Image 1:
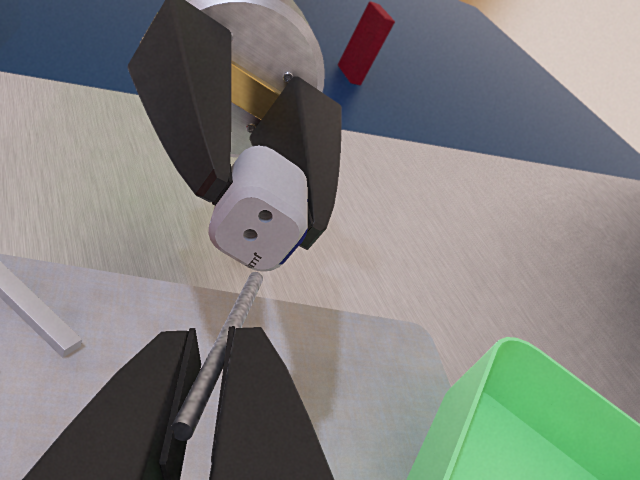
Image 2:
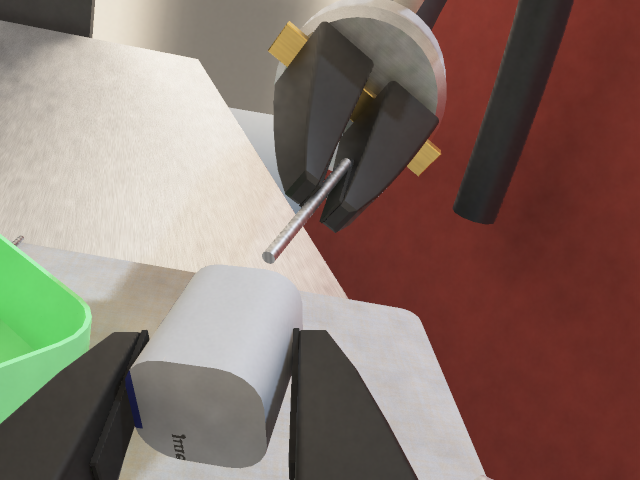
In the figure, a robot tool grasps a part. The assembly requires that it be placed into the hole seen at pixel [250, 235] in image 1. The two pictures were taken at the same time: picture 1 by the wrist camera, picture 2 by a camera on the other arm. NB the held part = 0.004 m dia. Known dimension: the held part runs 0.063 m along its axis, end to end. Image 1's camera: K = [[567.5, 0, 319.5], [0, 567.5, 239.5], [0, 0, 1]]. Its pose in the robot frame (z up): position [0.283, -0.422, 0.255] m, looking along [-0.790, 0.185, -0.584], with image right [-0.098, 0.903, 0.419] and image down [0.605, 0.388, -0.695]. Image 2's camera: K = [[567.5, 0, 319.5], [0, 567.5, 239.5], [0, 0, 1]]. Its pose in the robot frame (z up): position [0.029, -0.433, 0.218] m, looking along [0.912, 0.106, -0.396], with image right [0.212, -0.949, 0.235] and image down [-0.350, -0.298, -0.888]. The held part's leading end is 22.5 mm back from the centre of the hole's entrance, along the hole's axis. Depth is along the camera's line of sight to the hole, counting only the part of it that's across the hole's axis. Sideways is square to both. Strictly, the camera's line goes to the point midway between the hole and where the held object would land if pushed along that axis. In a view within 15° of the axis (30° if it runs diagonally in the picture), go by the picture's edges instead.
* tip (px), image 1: (256, 278)
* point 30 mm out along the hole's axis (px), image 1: (240, 292)
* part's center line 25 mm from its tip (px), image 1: (234, 323)
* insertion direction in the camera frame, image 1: [-0.02, -0.51, 0.86]
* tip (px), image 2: (268, 257)
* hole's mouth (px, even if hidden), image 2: (256, 312)
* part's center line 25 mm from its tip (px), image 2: (304, 213)
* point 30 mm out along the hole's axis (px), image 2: (285, 249)
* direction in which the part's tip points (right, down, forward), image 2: [-0.38, 0.52, -0.77]
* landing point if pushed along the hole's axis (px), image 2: (244, 306)
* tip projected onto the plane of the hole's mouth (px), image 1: (261, 236)

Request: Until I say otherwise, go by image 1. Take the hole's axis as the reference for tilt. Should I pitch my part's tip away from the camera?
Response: No.

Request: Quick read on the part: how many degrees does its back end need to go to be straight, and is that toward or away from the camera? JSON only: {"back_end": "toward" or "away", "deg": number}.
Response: {"back_end": "away", "deg": 8.3}

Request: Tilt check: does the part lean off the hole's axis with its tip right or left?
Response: right

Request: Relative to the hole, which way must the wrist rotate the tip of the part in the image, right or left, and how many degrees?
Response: Left, 8.7 degrees

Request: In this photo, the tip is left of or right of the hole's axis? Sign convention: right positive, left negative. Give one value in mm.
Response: 3.5

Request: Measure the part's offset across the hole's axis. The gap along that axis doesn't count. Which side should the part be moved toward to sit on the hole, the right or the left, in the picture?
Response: left

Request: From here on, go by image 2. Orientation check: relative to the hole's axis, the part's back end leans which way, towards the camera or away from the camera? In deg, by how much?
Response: 7.8° towards

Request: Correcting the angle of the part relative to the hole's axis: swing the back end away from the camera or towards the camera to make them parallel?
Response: away
